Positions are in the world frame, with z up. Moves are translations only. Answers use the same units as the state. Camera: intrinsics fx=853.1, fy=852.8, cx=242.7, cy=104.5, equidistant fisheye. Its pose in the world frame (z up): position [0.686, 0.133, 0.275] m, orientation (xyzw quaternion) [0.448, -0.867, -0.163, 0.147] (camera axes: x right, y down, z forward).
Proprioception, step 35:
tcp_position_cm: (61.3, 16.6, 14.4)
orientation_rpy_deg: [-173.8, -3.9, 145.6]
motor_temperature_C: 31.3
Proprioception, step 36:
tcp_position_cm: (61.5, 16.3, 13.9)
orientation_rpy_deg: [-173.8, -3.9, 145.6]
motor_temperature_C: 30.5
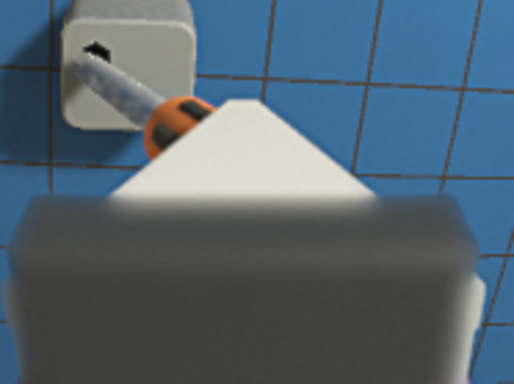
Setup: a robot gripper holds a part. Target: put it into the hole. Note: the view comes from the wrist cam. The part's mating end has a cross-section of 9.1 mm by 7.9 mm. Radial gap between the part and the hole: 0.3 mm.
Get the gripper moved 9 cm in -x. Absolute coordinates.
(52.5, 16.3, 13.9)

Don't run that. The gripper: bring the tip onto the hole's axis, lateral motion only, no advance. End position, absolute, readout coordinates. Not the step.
(61.5, 16.0, 13.9)

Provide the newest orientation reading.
[-173.8, -3.9, 145.6]
